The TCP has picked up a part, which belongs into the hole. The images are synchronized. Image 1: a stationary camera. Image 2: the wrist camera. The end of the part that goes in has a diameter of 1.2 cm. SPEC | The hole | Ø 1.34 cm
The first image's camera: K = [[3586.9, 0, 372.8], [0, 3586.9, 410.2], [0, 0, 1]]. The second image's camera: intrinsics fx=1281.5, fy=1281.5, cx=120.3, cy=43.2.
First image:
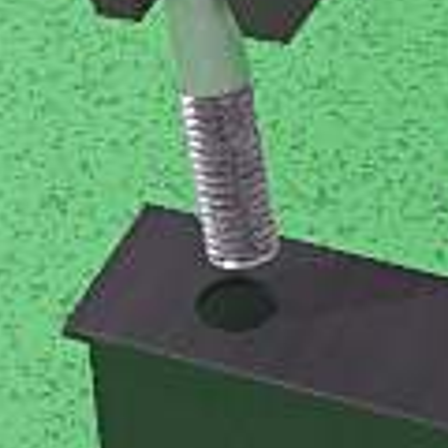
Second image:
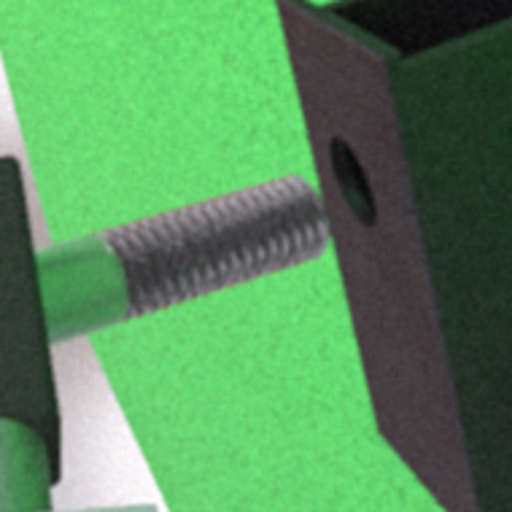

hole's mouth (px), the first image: (236, 303)
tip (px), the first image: (243, 253)
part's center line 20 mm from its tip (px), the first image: (224, 141)
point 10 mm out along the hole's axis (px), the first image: (233, 257)
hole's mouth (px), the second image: (352, 181)
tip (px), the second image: (305, 216)
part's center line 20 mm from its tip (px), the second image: (176, 256)
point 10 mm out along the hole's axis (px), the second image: (287, 208)
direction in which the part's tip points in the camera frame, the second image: [0.88, -0.20, 0.43]
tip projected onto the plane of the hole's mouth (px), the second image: (362, 192)
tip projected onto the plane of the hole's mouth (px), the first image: (246, 293)
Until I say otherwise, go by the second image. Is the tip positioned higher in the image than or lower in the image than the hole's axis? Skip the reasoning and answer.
lower
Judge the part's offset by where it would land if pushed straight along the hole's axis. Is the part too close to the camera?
Yes.
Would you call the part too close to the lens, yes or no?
Yes
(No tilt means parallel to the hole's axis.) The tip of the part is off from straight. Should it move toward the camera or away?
toward
